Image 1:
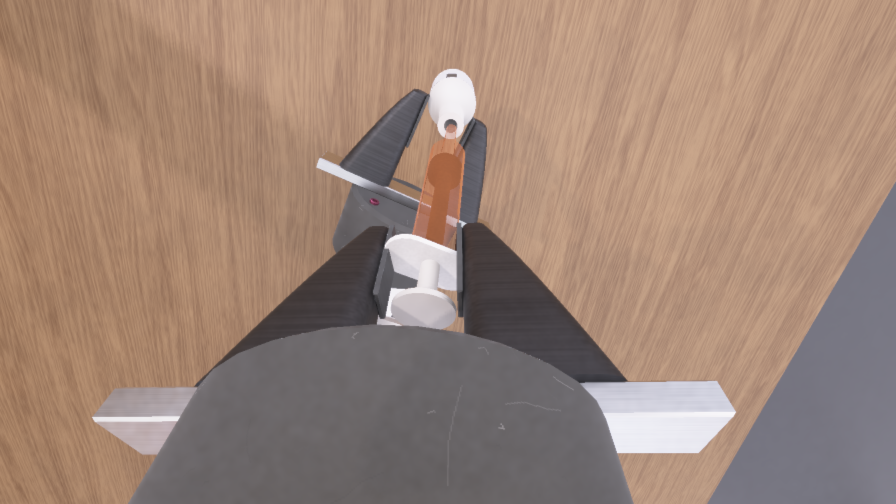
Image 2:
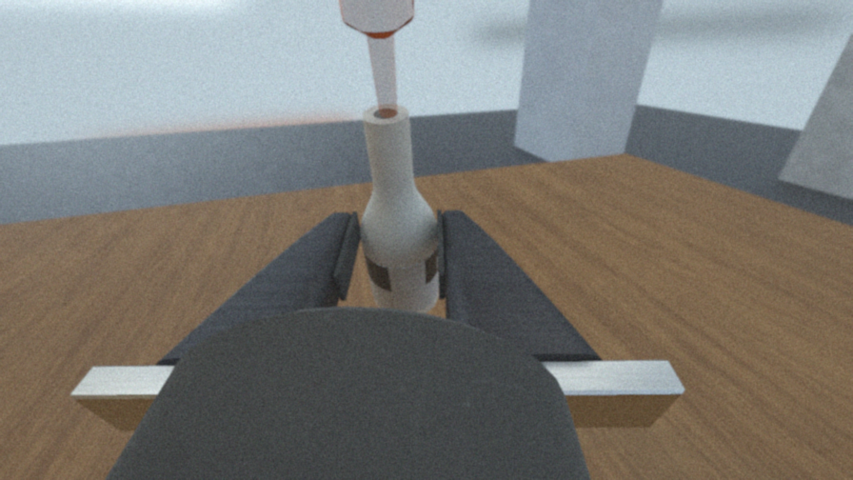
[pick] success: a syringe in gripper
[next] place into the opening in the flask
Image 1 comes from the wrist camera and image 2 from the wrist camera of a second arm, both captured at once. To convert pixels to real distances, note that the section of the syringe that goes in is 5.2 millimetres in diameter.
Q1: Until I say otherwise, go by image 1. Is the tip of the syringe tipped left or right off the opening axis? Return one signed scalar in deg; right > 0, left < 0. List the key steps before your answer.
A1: Tip at [451, 129]
50 mm back along its center line: [440, 204]
If it were straight, that would be at [449, 177]
The difference has a component of 8.3 px left
At about 3.23 px/mm, that's 8.3 / 3.23 = 2.6 mm
Its rear end leans asin(2.6 / 50) = 3° that way, so its tip points right
So: +3
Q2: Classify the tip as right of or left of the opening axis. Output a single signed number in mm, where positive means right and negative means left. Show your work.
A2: Tip at [451, 129], opening at [450, 125]
Gap along the axis ≈ 0.6 mm
Pushed straight in, it lands at [451, 128]
Its miss has a component of 1.1 px right
Scale that way ≈ 2.41 px/mm
Offset = 1.1 / 2.41 = 0.5 mm
So: +0.5
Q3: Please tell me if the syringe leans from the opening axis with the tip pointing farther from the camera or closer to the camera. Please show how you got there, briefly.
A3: If it were straight, the syringe would be seen about 16° from end-on
It's seen about 27° from end-on
Its rear end leans 27 - 16 = 11° farther from the camera, so its tip points closer to the camera
So: closer
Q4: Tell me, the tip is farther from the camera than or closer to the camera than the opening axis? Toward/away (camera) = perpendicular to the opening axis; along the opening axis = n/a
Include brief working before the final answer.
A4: Image 1: tip at [451, 129], opening at [450, 125]
Image 2: tip at [388, 112], opening at [385, 113]
Let g be the gap along the axis, d the offset away from image 1's camera, and s the offset to the right in image 1
s ≈ 0.4 mm
In image 1 it looks 1.2 mm out along the axis: 0.27 g + 0.96 d - 0.01 s = 1.2
In image 2 it looks 0.1 mm out along the axis: 0.92 g - 0.39 d + 0.11 s = 0.1
Solving: g = 0.5 mm, d = 1.1 mm
So: farther
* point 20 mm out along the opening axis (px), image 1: [449, 141]
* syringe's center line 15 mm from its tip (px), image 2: [381, 44]
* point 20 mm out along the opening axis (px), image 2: [373, 11]
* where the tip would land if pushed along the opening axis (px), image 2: [388, 114]
